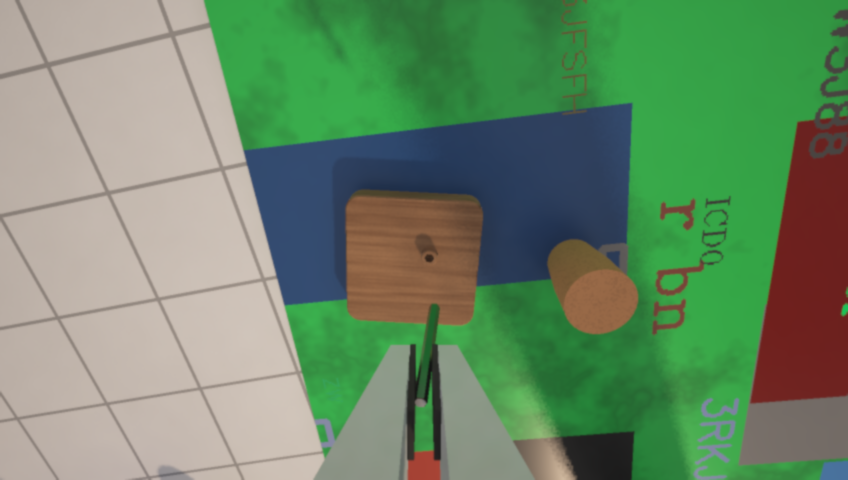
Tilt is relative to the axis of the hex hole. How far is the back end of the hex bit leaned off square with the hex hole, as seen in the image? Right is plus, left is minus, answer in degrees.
-4.9°
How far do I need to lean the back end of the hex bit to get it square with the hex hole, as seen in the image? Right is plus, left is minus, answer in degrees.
4.9°
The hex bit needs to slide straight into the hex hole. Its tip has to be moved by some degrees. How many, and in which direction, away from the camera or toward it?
7.1 degrees, away from the camera.
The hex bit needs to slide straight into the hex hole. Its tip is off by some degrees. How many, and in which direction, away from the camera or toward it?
7.1 degrees, toward the camera.
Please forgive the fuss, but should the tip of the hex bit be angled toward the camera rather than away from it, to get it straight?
No
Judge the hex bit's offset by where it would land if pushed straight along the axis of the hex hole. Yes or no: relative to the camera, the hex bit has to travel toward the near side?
Yes
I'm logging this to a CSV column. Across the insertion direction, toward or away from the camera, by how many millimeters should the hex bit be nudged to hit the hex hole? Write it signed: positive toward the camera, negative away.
1.2
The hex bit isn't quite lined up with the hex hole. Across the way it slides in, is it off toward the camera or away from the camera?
away
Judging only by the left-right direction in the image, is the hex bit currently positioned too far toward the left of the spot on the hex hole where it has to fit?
No
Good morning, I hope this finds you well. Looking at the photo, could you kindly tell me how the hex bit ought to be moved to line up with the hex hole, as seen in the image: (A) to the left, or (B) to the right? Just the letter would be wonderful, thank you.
A
